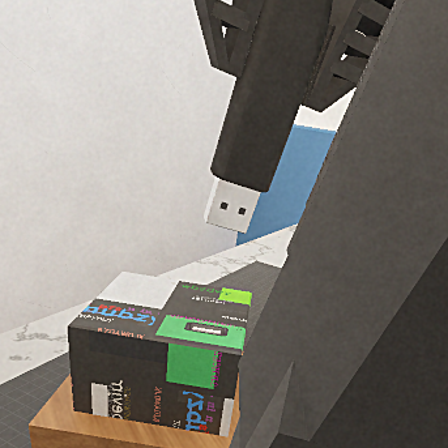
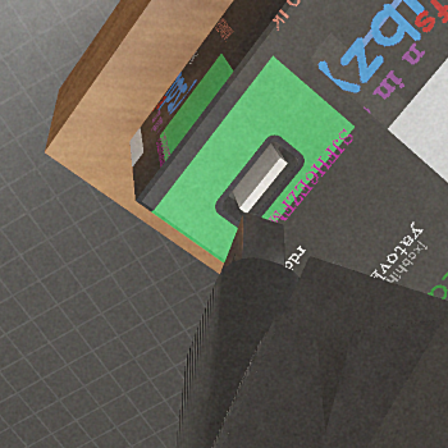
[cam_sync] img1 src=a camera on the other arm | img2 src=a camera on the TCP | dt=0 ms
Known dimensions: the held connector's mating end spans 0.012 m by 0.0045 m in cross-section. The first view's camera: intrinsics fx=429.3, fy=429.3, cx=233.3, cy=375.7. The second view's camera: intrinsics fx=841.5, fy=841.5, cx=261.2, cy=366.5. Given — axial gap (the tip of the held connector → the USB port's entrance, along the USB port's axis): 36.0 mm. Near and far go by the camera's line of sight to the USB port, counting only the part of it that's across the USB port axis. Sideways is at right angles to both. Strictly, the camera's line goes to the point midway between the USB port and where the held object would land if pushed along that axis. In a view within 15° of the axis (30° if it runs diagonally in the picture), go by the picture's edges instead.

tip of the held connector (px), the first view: (224, 225)
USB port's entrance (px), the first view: (206, 328)
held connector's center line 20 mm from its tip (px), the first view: (249, 150)
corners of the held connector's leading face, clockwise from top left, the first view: (202, 217), (242, 228), (246, 234), (205, 223)
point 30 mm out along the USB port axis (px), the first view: (216, 239)
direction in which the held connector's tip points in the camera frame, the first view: [-0.33, 0.77, 0.54]
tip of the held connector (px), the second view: (245, 264)
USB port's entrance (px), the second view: (259, 184)
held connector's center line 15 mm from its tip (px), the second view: (243, 345)
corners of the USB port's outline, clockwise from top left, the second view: (273, 139), (299, 160), (246, 226), (219, 207)
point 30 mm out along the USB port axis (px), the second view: (299, 262)
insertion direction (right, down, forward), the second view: [-0.16, -0.49, 0.86]
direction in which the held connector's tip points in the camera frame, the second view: [0.00, -0.61, 0.79]
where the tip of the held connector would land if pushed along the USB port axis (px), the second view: (210, 167)
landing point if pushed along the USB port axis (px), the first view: (210, 339)

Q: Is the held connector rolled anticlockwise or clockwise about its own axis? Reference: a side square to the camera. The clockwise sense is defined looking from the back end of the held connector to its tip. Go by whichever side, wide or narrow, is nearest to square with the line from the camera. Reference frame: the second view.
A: clockwise

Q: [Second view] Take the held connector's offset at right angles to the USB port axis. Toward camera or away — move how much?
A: 5.3 mm away from the camera.

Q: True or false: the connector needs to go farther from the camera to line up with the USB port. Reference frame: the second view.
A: True

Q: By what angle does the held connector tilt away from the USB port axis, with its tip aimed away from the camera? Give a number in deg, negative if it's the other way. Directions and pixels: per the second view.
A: -4

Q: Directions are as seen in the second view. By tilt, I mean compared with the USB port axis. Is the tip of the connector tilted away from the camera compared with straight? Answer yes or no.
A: no

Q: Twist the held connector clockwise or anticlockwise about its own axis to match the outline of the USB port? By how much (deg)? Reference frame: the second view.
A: 20° clockwise

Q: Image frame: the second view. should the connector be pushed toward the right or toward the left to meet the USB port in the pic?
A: toward the right

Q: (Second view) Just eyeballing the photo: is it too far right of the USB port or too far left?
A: It's too far left.

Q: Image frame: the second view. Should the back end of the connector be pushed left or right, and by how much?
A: Right, 11°

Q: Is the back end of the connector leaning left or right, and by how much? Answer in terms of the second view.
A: Left, 11°

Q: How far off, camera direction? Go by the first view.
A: 7.5 mm too close to the camera.
